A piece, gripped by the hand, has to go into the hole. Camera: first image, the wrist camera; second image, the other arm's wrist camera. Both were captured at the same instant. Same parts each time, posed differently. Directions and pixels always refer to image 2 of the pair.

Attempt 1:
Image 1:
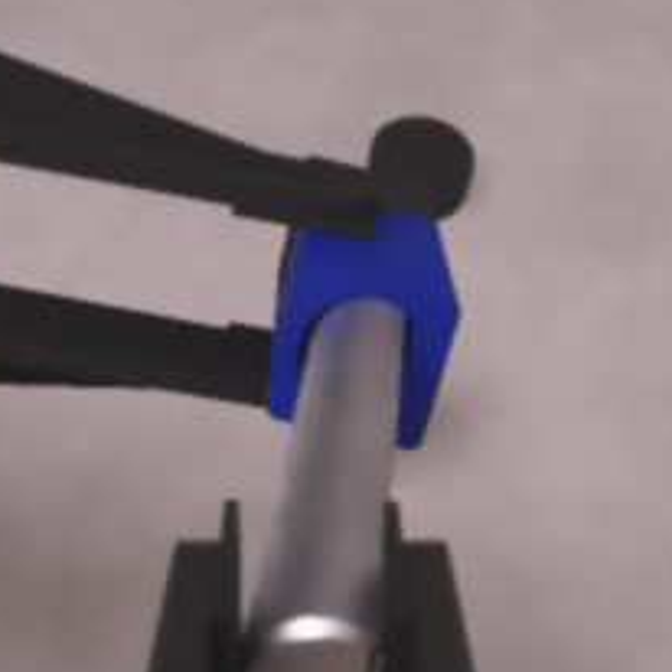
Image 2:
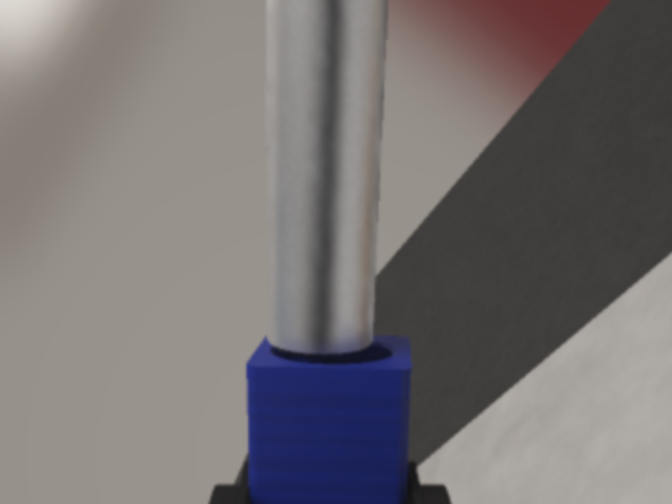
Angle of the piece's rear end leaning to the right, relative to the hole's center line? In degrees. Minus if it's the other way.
1.1
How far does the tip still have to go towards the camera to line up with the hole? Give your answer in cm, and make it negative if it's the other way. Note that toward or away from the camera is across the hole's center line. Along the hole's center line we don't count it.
0.03
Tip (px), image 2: (319,345)
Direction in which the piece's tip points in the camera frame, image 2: [-0.03, 0.92, 0.40]

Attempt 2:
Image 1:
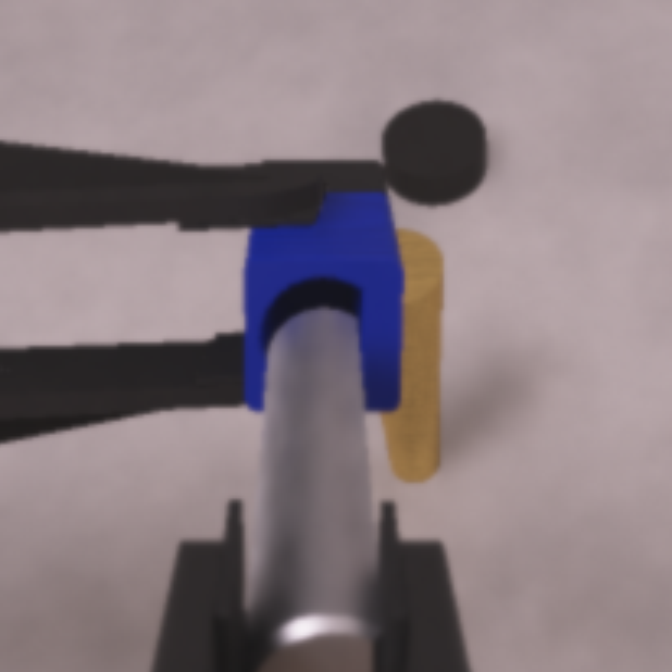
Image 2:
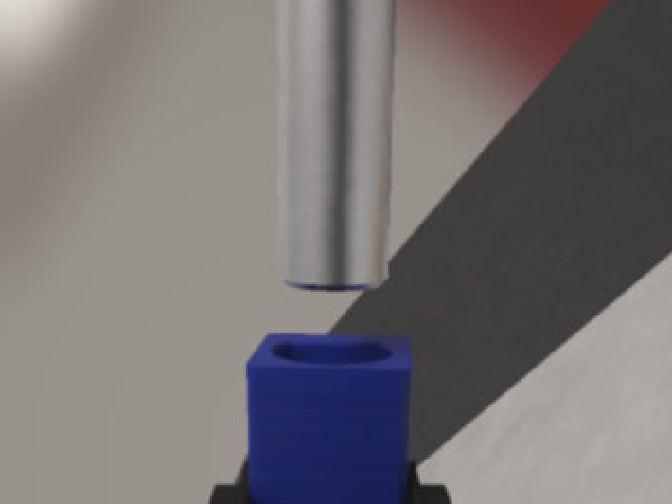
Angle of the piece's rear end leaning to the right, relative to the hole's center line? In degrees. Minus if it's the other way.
0.0
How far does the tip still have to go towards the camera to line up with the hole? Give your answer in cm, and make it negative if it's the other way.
0.00
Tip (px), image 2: (333,284)
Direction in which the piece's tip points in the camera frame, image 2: [-0.01, 0.94, 0.33]

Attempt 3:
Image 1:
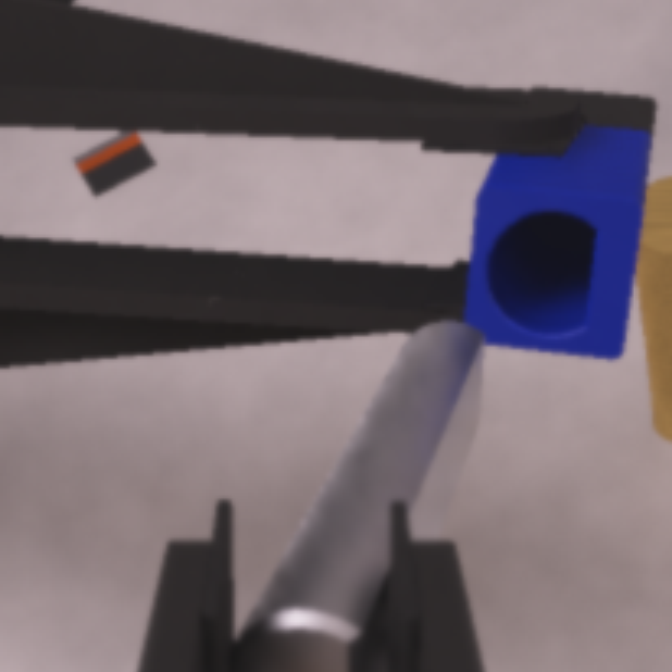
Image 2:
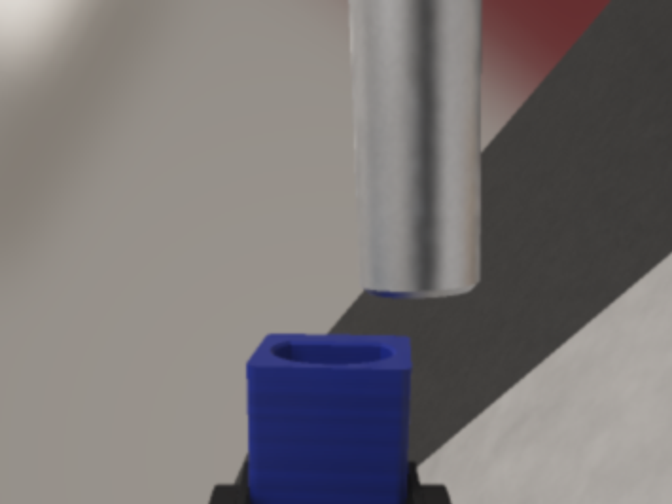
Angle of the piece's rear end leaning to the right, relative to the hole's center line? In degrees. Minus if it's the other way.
-3.3
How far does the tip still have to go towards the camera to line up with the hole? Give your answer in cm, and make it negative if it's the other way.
-1.19
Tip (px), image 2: (419,289)
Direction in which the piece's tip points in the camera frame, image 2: [0.05, 0.94, 0.33]
